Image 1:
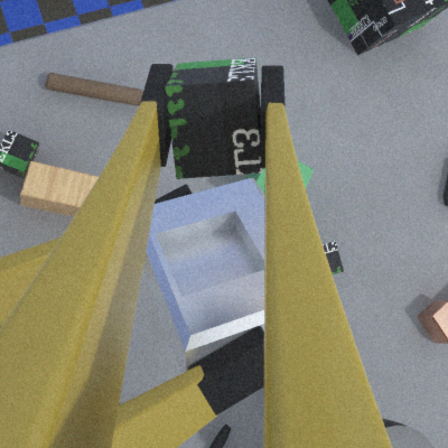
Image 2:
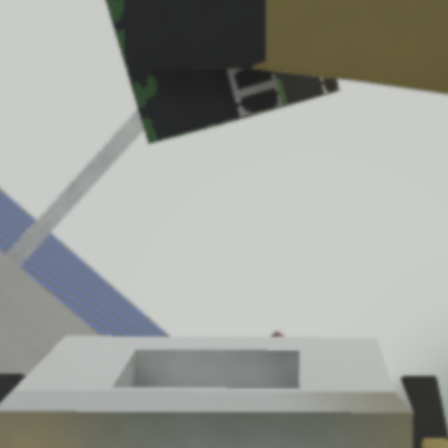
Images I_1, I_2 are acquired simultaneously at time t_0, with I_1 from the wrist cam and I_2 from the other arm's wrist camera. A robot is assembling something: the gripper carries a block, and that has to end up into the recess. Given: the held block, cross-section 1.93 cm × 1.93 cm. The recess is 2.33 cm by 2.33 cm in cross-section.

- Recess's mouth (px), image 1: x=210, y=250
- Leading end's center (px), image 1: x=222, y=159
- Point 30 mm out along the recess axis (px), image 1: x=207, y=159
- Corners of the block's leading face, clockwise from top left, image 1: x=186, y=147, x=263, y=141, x=262, y=173, x=176, y=179
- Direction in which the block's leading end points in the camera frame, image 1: [0.08, 0.97, 0.23]
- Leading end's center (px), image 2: x=247, y=117
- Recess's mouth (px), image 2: x=212, y=367
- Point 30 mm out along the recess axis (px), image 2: x=210, y=138
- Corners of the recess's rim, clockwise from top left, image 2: x=135, y=349, x=299, y=350, x=300, y=388, x=111, y=387
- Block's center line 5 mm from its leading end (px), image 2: x=236, y=79
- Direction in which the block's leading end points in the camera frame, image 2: [0.27, 0.95, 0.18]
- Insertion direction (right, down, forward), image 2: [-0.01, 0.98, 0.20]
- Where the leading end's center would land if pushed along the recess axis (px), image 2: x=248, y=364
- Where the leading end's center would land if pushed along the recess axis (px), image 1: x=224, y=260
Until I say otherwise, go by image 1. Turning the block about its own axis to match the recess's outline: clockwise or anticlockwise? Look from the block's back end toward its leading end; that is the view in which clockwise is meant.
Anticlockwise
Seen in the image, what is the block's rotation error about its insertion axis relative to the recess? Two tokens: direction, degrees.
clockwise 24
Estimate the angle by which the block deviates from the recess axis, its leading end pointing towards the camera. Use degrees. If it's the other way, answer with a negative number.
15
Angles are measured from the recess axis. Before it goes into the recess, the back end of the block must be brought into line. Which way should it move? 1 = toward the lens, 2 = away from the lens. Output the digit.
1
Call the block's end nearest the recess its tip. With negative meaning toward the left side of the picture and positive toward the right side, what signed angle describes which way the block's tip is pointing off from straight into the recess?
+4°
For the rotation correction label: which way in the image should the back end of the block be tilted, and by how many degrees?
Right, 4°
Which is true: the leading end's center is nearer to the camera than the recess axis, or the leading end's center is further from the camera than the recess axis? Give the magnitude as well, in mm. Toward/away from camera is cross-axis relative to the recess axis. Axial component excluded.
3.7 mm nearer
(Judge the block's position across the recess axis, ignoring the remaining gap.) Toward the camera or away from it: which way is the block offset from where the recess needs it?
Toward
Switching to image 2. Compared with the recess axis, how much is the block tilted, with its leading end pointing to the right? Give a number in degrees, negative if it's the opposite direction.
16
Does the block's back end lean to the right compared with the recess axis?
No
